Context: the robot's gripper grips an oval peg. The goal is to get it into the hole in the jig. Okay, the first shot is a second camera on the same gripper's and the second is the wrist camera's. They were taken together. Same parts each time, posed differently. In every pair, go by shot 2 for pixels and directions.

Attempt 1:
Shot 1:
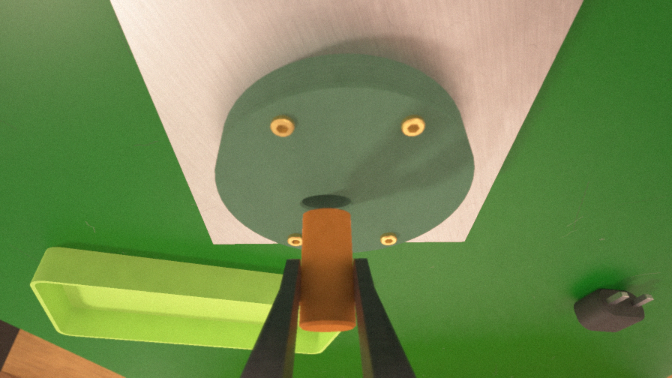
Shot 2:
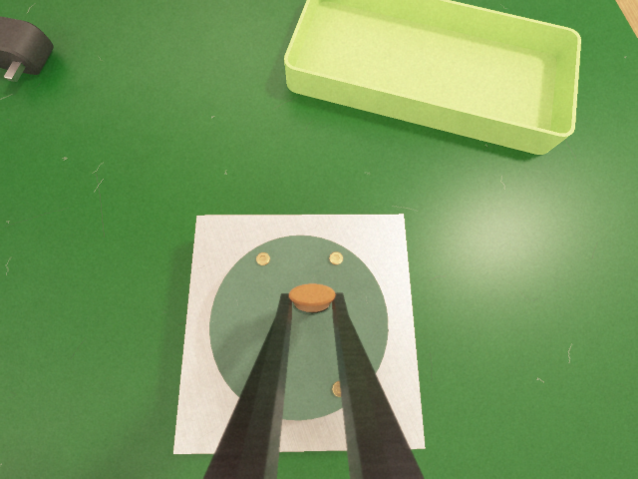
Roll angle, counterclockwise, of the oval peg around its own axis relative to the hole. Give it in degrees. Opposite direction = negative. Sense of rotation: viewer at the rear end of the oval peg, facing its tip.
0
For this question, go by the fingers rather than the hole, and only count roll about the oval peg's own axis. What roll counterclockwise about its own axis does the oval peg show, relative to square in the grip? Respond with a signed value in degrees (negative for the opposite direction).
0
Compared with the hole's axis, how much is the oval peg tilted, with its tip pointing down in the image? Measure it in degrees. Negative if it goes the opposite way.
0
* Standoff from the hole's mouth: 0.42 cm

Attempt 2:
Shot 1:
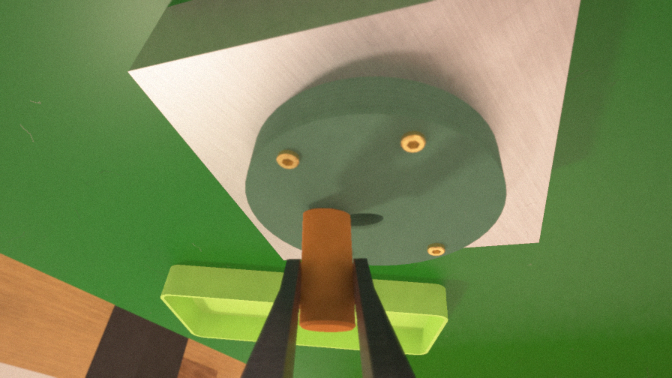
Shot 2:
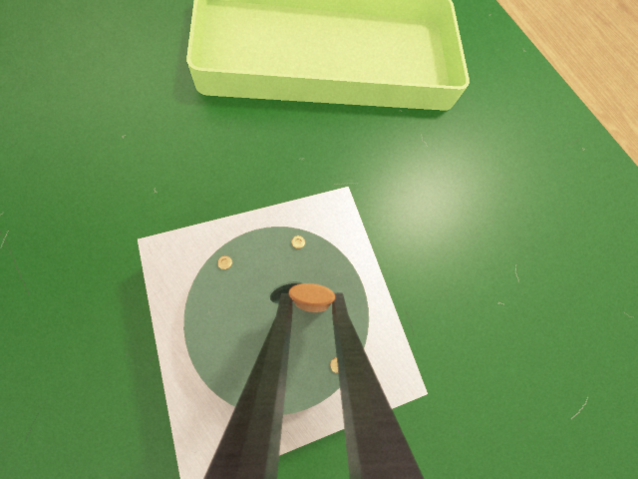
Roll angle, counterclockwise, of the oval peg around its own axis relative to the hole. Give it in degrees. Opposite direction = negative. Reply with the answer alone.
-25
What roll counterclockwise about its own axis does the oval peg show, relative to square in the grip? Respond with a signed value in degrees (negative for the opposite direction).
-7
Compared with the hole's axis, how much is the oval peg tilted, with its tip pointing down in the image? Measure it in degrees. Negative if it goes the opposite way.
-2
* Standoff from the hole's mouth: 0.08 cm

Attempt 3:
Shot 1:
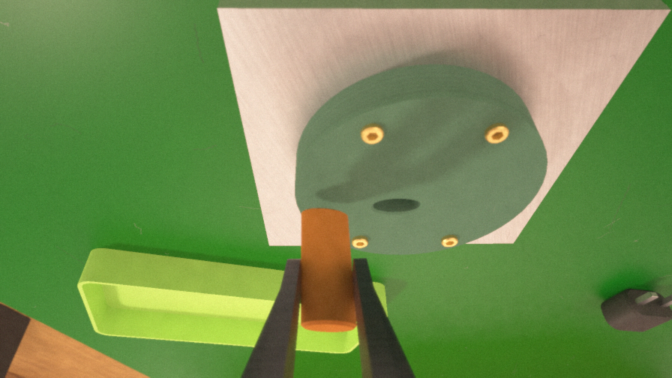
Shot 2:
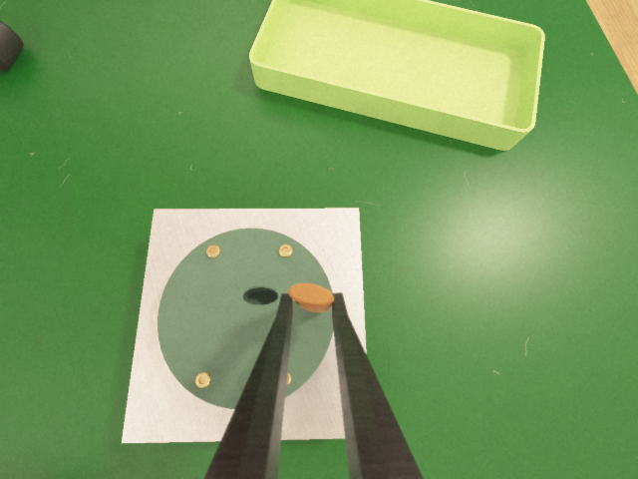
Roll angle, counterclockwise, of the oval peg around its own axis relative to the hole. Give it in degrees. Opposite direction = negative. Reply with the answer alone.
-13
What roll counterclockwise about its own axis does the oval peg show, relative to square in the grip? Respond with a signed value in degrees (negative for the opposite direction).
-13
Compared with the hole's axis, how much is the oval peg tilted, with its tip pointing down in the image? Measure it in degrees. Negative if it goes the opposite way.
0
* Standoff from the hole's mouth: 0.57 cm

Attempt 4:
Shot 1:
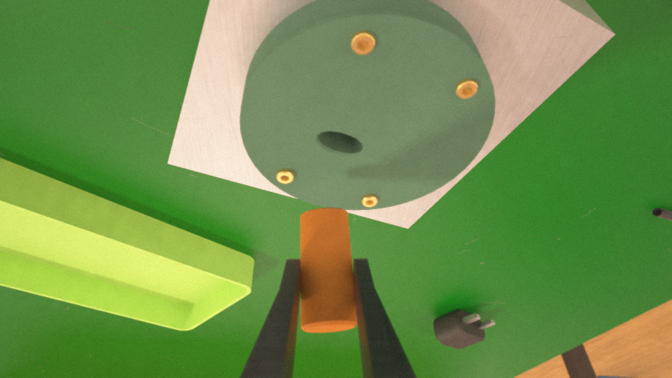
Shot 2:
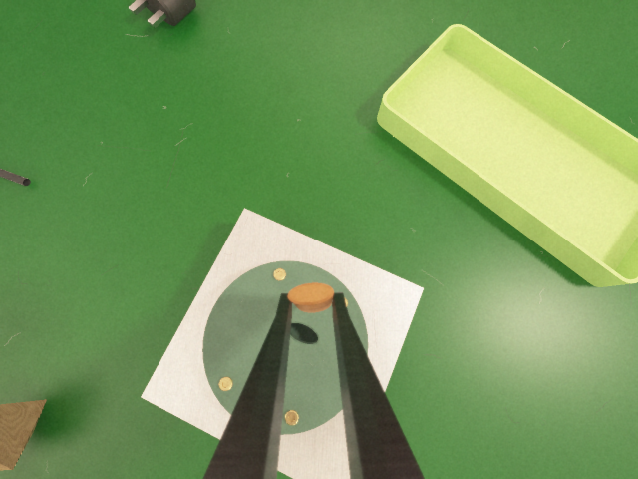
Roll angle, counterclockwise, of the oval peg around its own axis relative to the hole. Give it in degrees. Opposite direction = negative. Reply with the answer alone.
31
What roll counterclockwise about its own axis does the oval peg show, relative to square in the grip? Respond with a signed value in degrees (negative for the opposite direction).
5
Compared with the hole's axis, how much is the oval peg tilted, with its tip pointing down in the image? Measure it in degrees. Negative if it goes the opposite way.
3
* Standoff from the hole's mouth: 1.95 cm

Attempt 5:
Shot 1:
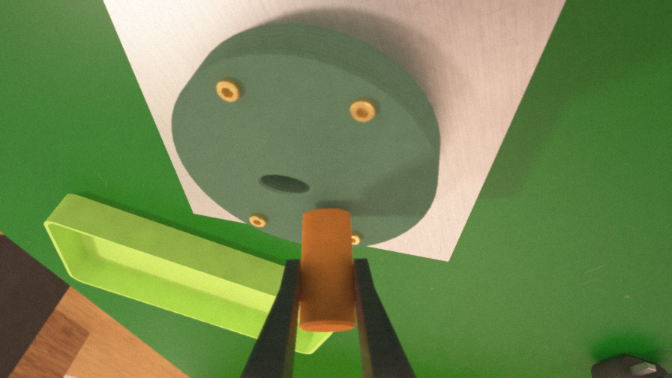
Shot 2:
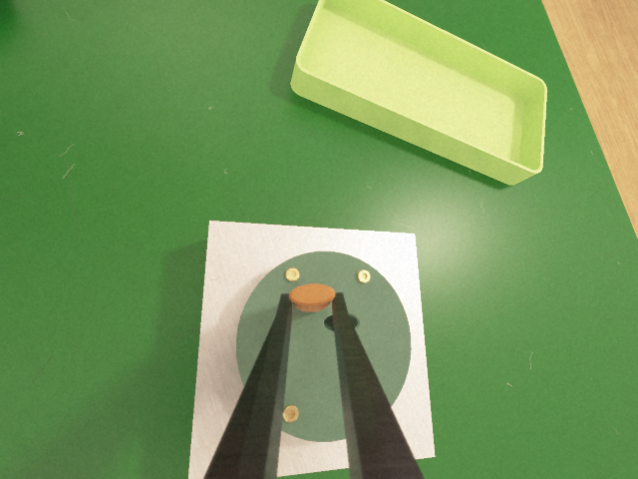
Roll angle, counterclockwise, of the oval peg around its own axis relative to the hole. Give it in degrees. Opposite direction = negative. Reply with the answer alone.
2
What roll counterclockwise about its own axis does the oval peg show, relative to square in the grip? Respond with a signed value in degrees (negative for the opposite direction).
2
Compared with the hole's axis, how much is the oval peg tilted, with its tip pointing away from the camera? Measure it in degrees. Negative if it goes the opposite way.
13
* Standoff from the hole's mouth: 0.18 cm
